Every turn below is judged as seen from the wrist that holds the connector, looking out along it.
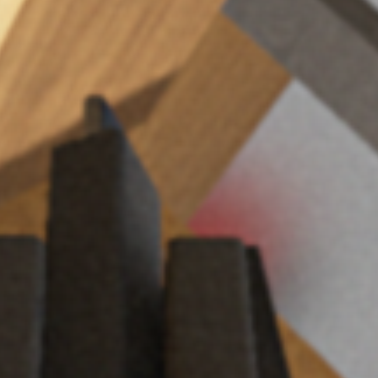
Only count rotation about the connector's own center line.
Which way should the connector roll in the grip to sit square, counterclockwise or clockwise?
Clockwise
